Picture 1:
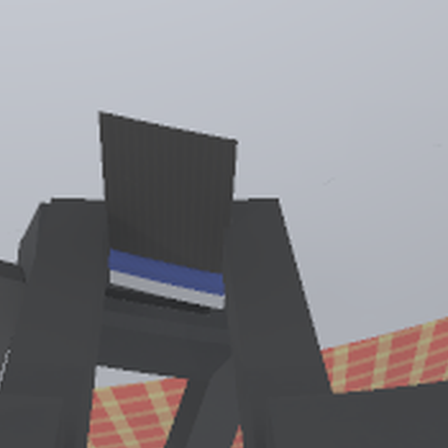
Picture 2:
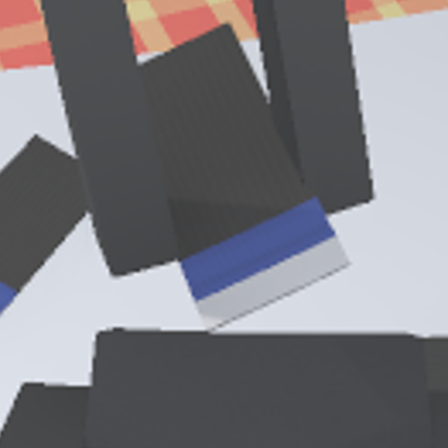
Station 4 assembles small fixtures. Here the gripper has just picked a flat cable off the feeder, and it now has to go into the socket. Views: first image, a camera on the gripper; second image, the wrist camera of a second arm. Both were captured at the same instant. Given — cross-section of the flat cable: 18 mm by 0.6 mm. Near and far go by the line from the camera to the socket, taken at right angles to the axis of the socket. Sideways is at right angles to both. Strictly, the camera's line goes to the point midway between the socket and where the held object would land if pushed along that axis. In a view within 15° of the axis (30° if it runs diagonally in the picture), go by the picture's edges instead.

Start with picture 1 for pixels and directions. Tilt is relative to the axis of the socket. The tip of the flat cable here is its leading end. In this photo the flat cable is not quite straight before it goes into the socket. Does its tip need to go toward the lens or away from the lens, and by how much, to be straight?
Toward the lens, 12°
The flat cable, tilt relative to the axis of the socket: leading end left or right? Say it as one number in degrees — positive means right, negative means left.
18
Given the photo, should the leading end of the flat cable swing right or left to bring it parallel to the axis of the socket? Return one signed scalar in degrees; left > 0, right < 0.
18
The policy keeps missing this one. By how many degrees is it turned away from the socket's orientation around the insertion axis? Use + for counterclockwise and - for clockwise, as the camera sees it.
-18°
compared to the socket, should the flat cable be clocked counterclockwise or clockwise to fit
counterclockwise
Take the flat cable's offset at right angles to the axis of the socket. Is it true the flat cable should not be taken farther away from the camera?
No
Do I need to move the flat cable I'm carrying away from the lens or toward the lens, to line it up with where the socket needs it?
I need to move it away from the lens.
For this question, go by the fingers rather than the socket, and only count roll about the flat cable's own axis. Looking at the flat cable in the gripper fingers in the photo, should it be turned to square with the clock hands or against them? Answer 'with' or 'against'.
against
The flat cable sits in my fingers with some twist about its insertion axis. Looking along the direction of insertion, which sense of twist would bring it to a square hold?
Counterclockwise
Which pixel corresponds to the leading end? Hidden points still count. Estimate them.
[166, 295]
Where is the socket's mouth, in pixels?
[154, 299]
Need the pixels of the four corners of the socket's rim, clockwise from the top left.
[96, 283], [209, 304], [210, 313], [96, 293]
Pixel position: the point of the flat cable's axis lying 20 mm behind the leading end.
[166, 223]
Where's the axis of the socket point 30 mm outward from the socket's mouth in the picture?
[229, 195]
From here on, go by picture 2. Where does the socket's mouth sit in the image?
[278, 349]
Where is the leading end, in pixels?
[278, 298]
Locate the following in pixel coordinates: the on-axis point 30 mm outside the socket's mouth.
[279, 146]
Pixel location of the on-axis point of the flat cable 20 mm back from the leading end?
[220, 168]
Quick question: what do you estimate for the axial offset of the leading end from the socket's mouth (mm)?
5.5
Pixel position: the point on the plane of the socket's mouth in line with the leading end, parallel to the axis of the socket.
[278, 339]
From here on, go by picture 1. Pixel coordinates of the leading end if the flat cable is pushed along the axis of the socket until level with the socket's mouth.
[154, 311]
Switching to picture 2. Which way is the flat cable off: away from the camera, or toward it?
toward
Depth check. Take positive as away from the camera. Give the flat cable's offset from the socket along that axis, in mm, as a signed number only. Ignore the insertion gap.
-2.4
